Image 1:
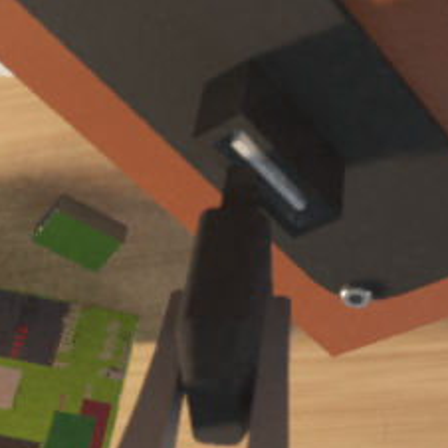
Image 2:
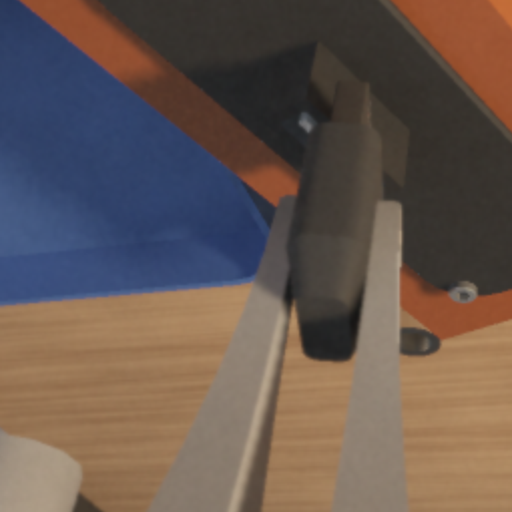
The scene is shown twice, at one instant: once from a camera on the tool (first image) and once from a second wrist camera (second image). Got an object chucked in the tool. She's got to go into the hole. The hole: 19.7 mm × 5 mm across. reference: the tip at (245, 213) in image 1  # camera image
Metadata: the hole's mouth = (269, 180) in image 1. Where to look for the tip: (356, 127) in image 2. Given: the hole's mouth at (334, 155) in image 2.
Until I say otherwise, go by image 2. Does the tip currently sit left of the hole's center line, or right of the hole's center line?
right
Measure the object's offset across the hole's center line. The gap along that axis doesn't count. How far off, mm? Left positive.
-2 mm
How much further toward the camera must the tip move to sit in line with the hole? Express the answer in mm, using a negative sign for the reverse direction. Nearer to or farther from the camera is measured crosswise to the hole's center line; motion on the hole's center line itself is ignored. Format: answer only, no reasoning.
-7
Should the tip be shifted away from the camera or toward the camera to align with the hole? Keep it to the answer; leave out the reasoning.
away
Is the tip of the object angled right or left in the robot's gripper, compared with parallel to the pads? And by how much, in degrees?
0 degrees
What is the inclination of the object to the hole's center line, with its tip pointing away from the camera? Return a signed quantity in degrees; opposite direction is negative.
0
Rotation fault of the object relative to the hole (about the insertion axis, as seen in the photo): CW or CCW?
CW
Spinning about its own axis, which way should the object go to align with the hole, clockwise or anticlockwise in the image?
It should go anticlockwise.
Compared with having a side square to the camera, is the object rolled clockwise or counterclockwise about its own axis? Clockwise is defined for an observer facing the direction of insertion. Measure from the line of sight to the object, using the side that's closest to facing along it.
counterclockwise
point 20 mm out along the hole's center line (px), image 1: (253, 292)
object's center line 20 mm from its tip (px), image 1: (228, 323)
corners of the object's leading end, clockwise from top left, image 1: (226, 164), (258, 166), (263, 256), (234, 255)
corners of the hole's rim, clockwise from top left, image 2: (279, 123), (304, 111), (386, 185), (361, 196)
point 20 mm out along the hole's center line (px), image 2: (315, 265)
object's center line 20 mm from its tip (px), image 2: (338, 238)
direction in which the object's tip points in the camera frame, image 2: [0.09, -0.73, 0.68]
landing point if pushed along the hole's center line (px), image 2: (356, 126)
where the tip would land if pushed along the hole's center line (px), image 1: (245, 212)
